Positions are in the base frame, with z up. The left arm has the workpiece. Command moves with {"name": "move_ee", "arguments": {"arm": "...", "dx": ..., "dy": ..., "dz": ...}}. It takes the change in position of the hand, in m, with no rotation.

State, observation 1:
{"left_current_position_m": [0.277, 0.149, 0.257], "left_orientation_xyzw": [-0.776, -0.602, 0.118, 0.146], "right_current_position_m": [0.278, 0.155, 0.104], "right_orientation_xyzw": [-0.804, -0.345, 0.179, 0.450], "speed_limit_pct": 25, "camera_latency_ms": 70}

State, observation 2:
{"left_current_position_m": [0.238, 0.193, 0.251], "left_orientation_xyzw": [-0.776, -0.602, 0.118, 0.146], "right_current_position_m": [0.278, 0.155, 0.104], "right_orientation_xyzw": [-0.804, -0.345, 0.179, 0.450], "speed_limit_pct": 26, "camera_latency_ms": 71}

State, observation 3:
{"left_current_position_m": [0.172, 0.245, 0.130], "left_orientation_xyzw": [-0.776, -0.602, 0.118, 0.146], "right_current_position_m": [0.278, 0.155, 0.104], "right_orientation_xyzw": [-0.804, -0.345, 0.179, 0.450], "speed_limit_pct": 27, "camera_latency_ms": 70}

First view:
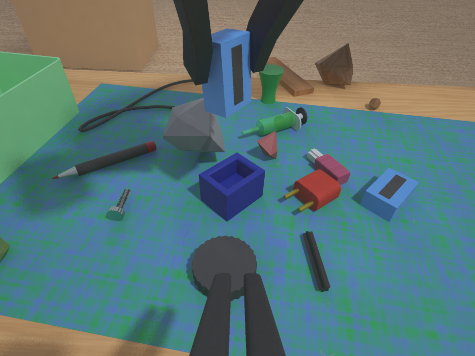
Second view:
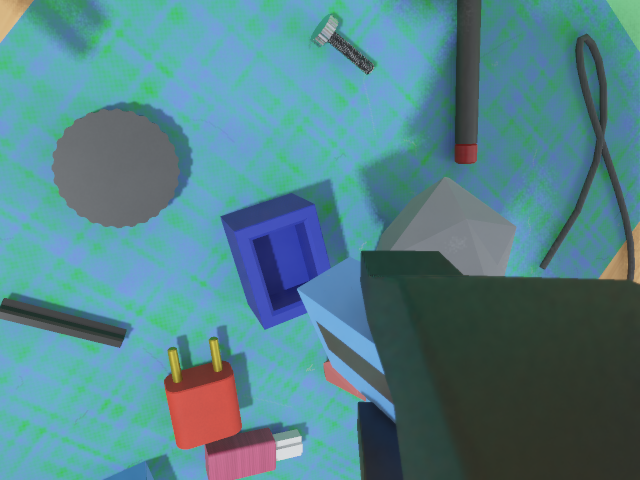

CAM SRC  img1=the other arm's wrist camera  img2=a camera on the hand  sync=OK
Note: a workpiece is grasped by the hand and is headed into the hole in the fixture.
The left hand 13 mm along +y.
{"name": "move_ee", "arguments": {"arm": "left", "dx": 0.000, "dy": 0.013, "dz": 0.000}}
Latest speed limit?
27%
